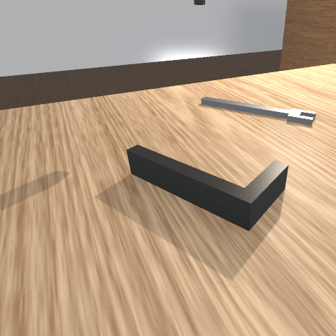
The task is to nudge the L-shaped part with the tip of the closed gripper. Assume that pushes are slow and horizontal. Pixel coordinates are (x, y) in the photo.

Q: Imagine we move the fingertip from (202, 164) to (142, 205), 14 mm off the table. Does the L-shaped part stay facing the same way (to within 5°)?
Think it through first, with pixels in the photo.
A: In the photo, it goes mostly left.
The center of mass is at (208, 184).
The push's line passes above the center of mass.
Pushing left, above the center of mass, turns it counterclockwise.
Answer: No.
